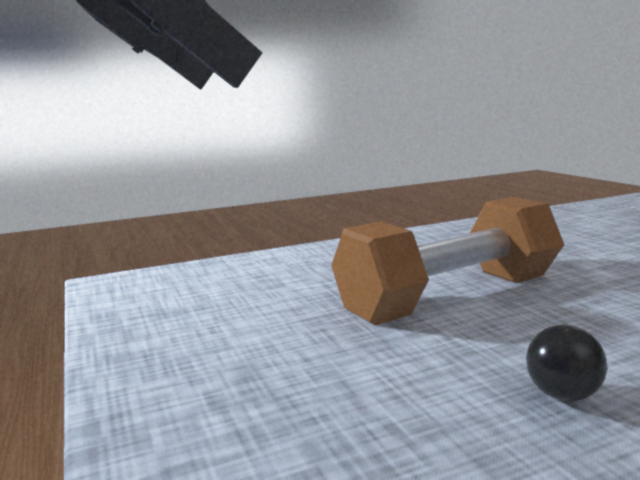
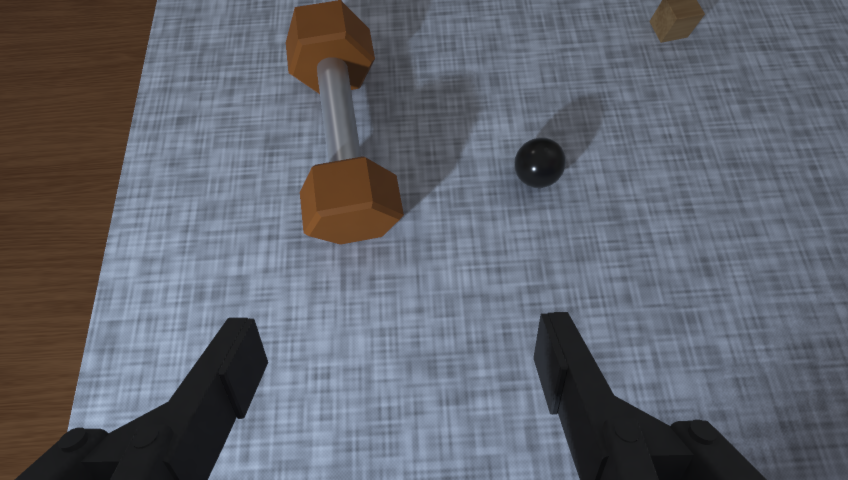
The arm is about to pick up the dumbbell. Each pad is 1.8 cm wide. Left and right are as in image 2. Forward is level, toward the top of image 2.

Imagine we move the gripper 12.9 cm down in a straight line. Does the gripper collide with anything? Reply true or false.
false
